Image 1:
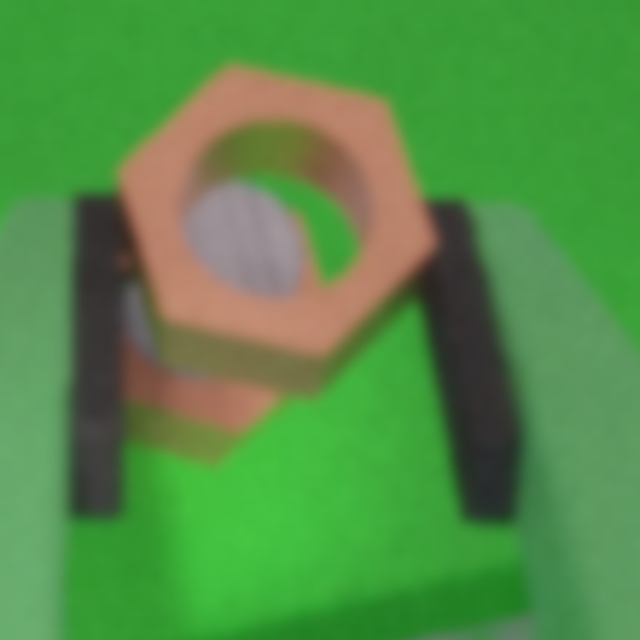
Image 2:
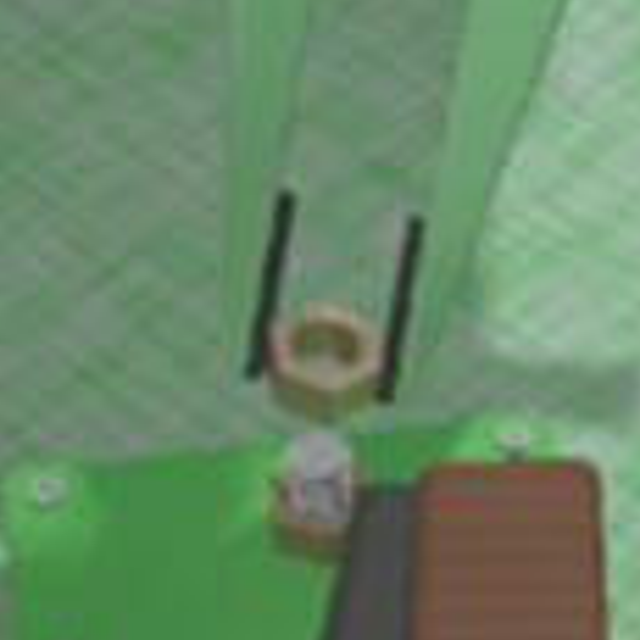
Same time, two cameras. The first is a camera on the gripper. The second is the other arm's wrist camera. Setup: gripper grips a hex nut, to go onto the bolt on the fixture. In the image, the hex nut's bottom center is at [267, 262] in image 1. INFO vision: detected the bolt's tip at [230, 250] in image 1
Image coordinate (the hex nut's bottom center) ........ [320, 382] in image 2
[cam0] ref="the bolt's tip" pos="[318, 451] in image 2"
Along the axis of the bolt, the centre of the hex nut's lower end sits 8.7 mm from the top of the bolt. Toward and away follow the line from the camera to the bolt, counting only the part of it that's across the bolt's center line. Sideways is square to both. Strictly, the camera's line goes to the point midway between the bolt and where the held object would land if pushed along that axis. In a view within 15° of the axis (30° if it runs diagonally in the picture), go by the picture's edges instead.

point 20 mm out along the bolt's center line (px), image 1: [312, 92]
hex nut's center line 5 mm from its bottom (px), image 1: [274, 222]
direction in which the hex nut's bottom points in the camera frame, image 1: [-0.03, 0.37, 0.93]
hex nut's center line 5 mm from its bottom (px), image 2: [324, 355]
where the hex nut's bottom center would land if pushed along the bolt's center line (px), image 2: [321, 429]
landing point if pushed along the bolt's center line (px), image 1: [234, 322]

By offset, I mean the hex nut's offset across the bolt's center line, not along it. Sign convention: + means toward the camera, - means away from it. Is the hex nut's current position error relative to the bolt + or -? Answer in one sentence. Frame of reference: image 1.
The error is +.

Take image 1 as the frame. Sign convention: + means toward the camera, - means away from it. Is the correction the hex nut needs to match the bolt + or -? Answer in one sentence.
The correction is -.

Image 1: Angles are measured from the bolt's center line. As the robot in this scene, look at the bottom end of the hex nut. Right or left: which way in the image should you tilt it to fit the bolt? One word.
left

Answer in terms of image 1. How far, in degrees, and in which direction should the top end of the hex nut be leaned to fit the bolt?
7° to the right
